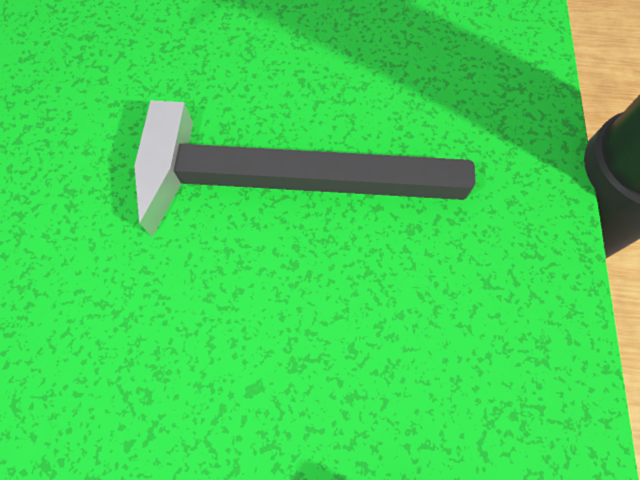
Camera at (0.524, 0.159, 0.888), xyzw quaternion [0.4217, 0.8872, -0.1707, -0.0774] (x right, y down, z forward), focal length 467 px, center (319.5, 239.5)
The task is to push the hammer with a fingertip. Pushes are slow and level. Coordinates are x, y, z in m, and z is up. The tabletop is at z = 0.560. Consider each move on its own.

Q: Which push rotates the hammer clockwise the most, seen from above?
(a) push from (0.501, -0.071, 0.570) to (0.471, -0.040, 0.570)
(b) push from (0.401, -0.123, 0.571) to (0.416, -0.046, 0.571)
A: (b)

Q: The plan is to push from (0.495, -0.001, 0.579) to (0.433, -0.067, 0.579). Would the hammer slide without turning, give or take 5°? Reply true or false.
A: false

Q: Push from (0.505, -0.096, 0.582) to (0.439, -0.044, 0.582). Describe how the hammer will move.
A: It slides along with almost no turn.

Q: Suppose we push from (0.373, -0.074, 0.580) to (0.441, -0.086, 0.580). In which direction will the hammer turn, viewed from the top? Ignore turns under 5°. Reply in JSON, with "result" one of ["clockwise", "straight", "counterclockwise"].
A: {"result": "counterclockwise"}

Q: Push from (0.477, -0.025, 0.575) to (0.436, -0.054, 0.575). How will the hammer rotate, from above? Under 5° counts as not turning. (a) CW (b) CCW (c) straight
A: c

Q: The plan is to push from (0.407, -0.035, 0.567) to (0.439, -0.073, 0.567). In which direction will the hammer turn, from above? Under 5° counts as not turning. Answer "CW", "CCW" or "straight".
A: CCW

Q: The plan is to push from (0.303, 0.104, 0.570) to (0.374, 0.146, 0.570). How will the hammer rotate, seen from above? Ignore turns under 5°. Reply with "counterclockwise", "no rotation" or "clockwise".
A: clockwise

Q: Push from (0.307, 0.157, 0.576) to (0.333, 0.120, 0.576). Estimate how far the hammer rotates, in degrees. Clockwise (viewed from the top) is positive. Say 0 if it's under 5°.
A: 0
